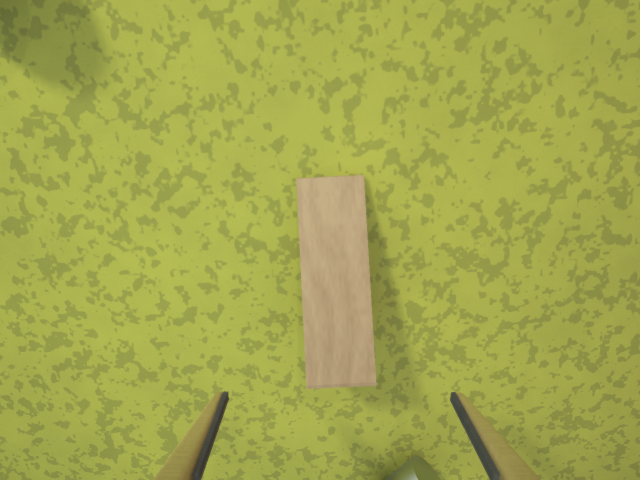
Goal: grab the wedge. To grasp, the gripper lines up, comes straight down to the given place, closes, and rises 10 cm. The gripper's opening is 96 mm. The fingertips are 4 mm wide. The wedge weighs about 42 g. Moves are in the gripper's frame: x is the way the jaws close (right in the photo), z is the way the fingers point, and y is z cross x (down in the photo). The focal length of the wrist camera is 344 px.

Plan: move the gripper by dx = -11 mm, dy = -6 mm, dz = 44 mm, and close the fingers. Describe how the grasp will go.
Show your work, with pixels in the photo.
Open fingertips: [227, 328] and [401, 329]
Their height above the table: 12 mm
Way in: clear.
The fingers overlap it by 21 mm from their tips.
Width at the pads: 34 mm
Once gripped, the pads press on it head-on.
Weight: about 42 g
Center of mass: [336, 299], 18 mm horizontally from the middle of where it's gripped
The pads can hold that.
Answer: It's held firmly, and lifts cleanly.

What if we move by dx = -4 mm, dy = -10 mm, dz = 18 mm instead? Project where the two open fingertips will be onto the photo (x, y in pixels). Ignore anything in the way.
[228, 349] and [429, 350]

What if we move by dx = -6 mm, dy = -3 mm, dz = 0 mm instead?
[214, 388] and [437, 389]

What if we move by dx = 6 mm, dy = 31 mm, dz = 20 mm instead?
[254, 418] and [441, 419]

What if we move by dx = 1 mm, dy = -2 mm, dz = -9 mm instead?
[226, 406] and [462, 407]
